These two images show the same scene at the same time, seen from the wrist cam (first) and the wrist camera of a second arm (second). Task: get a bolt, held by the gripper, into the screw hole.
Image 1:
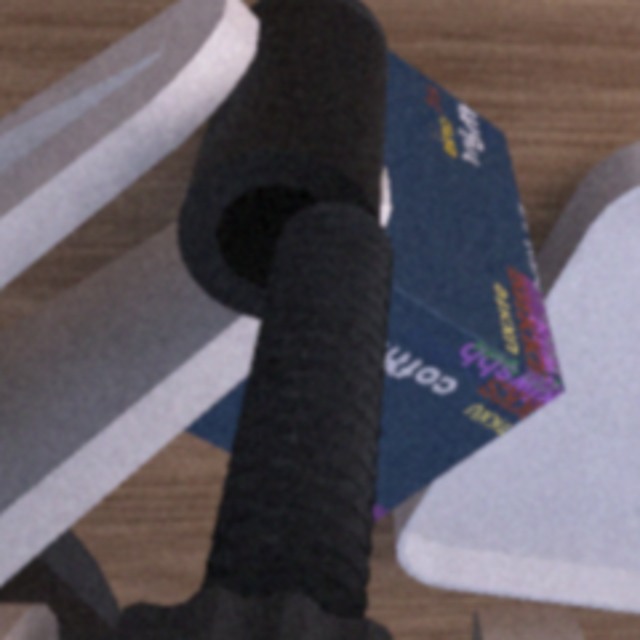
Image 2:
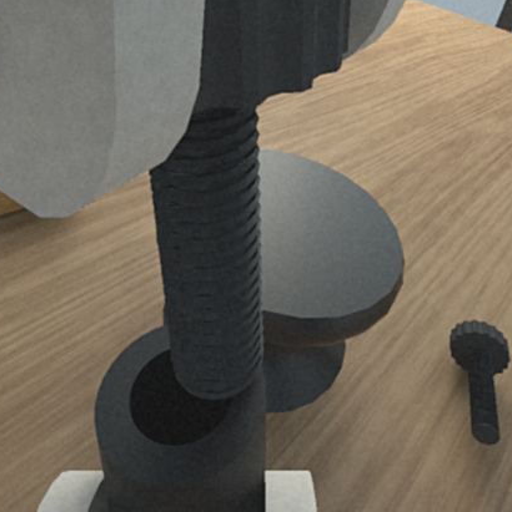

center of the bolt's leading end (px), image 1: (336, 248)
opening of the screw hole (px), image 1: (278, 238)
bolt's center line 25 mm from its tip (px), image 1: (291, 545)
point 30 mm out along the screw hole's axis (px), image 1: (212, 614)
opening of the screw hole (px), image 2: (182, 390)
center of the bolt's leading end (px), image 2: (218, 357)
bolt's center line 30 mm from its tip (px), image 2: (201, 113)
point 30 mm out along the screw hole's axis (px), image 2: (161, 130)
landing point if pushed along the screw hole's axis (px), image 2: (218, 359)
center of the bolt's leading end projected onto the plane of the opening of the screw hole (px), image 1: (336, 245)
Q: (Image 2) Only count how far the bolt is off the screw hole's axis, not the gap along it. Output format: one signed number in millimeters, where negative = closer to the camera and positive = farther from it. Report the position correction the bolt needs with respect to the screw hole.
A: -2.9
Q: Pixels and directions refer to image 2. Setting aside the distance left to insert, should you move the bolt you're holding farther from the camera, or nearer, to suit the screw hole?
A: Nearer
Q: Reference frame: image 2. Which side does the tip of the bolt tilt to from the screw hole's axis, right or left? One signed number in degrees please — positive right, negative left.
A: 1.2
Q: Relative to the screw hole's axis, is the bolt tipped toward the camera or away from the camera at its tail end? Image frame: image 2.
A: toward
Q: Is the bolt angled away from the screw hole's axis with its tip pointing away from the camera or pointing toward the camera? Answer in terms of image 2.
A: away
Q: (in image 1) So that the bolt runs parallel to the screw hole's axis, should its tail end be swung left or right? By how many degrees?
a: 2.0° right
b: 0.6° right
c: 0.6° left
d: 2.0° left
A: a
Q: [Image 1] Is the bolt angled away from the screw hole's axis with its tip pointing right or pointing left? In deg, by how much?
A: right, 2.0°
